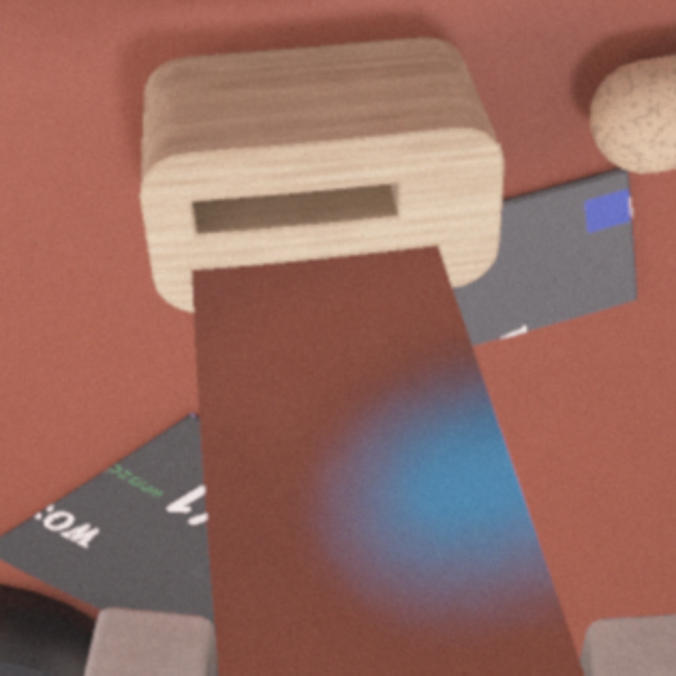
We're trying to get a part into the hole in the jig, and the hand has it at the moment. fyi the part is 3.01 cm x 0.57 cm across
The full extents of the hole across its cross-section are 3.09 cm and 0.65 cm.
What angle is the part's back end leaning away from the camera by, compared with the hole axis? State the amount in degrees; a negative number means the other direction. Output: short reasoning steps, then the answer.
Tip at [316, 275]
50 mm back along its center line: [384, 617]
If it were straight, that would be at [377, 624]
The difference has a component of 5.0 px closer to the camera
At about 5.25 px/mm, that's 5.0 / 5.25 = 1.0 mm
Its back end leans asin(1.0 / 50) = 1° that way, so its tip points farther from the camera
Answer: -1
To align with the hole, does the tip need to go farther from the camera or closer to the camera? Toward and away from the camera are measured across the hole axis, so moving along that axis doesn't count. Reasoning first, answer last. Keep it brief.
Tip at [316, 275], hole at [297, 211]
Gap along the axis ≈ 29.3 mm
Pushed straight in, it lands at [294, 140]
Its miss has a component of 70.7 px closer to the camera
Scale that way ≈ 5.41 px/mm
Offset = 70.7 / 5.41 = 13.1 mm
Answer: farther
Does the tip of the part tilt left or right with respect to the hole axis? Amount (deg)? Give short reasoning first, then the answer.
Tip at [316, 275]
50 mm back along its center line: [384, 617]
If it were straight, that would be at [377, 624]
The difference has a component of 8.7 px right
At about 11.12 px/mm, that's 8.7 / 11.12 = 0.8 mm
Its back end leans asin(0.8 / 50) = 1° that way, so its tip points left
Answer: 1° left
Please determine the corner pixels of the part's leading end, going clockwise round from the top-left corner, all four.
[191, 268], [437, 243], [436, 278], [195, 303]
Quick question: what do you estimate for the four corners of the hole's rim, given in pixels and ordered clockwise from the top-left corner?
[192, 202], [399, 184], [399, 217], [196, 236]
